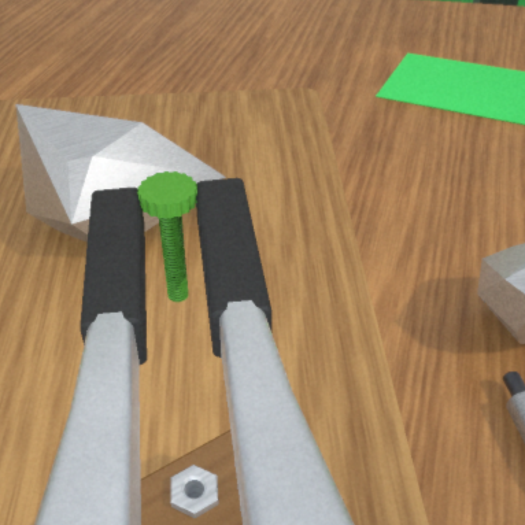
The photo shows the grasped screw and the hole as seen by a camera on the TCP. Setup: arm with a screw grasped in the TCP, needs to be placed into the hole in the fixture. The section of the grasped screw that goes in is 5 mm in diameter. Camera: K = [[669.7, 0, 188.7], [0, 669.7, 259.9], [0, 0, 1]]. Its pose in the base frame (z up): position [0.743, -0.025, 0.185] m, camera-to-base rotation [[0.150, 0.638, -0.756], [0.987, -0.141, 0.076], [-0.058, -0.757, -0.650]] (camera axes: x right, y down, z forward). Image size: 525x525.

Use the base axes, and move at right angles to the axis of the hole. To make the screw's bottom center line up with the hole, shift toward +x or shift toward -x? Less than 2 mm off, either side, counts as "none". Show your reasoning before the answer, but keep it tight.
Move to the right ≈ -0.7 mm, along [0.07, 1.00, 0.00]
Move further from the camera ≈ -19.2 mm, along [-1.00, 0.07, 0.00]
x: -0.7 × 0.07 + -19.2 × -1.0 = 19.2 mm
Answer: +x
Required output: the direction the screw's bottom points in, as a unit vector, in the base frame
[0.00, 0.01, -1.00]
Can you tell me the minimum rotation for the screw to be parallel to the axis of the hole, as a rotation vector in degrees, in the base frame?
[0, 0, 0]
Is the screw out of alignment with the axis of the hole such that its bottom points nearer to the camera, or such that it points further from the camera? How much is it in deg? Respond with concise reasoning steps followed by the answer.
If it were straight, the screw would be seen about 47° from end-on
It's seen about 47° from end-on
Its top leans 47 - 47 = 0°
Answer: 0°
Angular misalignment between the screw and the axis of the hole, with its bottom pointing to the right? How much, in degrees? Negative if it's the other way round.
0
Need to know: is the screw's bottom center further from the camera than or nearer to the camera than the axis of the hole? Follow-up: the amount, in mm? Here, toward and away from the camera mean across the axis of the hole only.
19.2 mm further
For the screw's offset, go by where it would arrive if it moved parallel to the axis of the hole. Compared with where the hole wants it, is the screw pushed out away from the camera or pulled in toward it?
Pushed out
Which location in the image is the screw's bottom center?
x=178, y=295
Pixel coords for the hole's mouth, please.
x=194, y=487
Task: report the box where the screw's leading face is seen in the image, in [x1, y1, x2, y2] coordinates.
[167, 288, 188, 302]
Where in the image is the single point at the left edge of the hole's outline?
x=183, y=488
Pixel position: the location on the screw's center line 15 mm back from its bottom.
x=173, y=245
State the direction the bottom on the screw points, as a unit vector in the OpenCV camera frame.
[0.06, 0.76, 0.65]
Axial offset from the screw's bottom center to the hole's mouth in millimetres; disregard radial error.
49.9 mm
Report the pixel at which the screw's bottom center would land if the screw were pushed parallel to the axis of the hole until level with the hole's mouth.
x=190, y=424
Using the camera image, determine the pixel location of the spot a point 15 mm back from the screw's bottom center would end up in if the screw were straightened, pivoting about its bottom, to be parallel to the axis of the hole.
x=173, y=245
